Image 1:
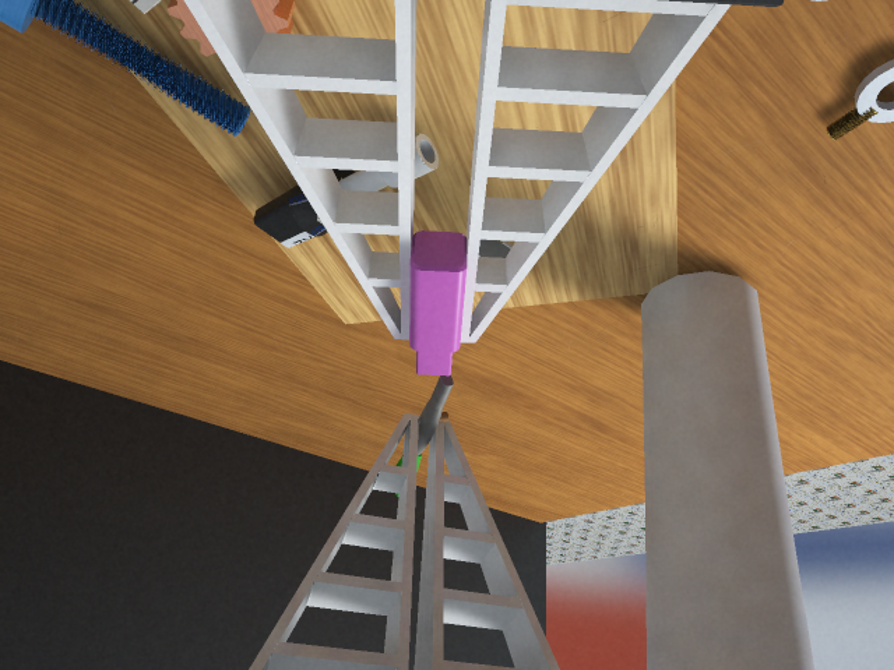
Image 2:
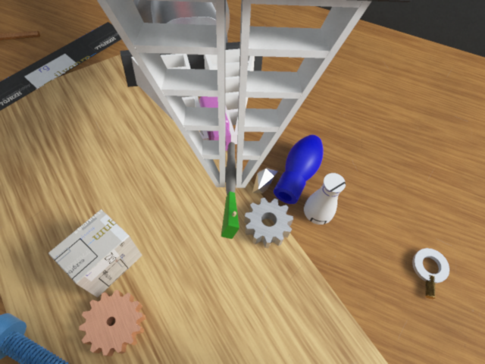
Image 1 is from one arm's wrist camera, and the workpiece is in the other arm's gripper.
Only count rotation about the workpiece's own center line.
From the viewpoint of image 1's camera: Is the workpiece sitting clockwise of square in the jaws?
No

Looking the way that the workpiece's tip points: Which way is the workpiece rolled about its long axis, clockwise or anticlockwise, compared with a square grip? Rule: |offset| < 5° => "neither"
Clockwise

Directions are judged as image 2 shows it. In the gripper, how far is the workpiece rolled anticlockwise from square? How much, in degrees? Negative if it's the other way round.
-21

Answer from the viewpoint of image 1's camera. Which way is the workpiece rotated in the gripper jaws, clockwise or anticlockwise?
Anticlockwise
